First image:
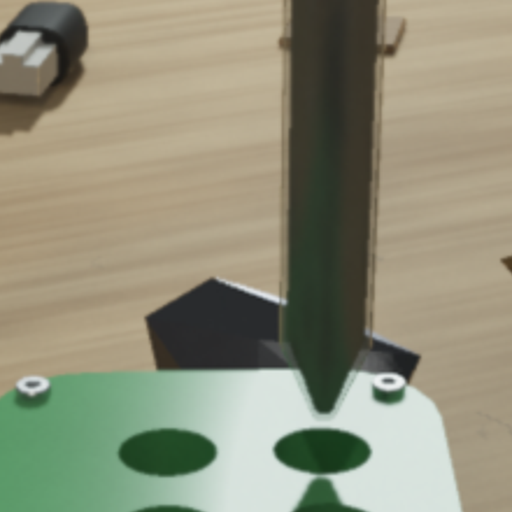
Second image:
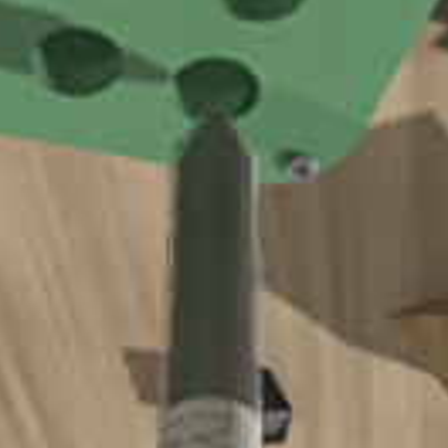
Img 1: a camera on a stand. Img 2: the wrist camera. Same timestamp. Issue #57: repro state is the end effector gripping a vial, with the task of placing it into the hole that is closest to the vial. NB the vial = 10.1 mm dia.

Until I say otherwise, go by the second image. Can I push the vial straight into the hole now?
Yes. It's lined up and straight, so guide it straight in.
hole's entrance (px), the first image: (322, 450)
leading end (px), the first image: (323, 416)
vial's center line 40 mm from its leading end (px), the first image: (333, 56)
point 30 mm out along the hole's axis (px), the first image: (328, 192)
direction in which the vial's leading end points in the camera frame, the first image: [-0.02, 0.80, 0.61]
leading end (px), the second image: (215, 113)
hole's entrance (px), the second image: (214, 91)
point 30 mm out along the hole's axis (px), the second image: (214, 261)
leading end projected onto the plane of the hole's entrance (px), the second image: (215, 91)
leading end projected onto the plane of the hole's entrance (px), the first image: (322, 450)
